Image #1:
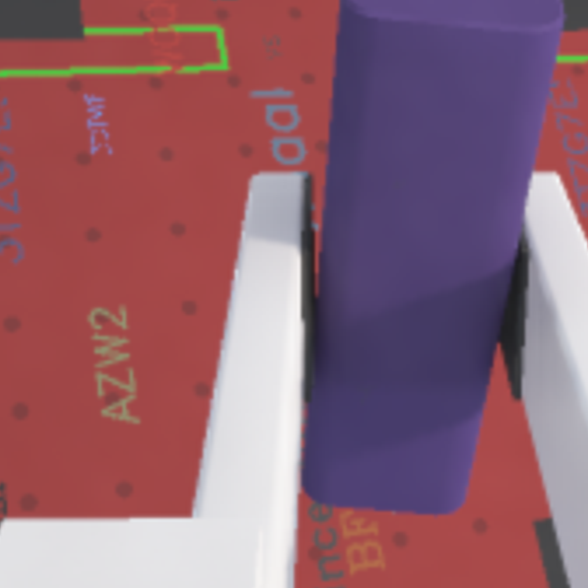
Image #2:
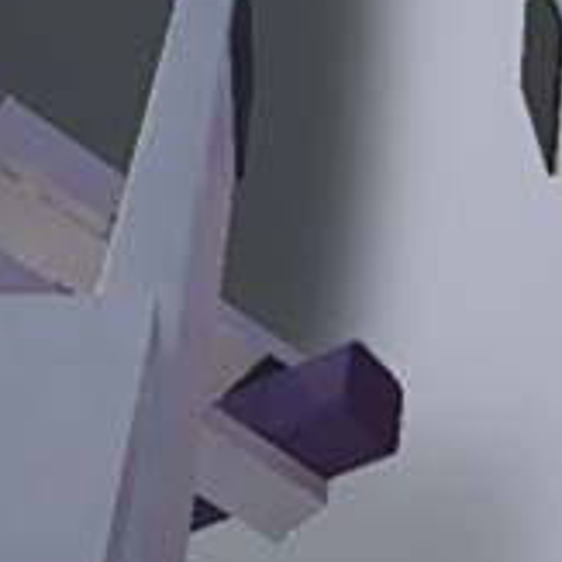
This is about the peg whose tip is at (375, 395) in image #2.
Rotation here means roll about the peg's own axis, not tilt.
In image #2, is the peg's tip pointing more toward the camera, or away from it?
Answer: toward
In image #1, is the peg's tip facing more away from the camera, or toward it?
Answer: away
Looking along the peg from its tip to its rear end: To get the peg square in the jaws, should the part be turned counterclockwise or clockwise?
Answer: clockwise
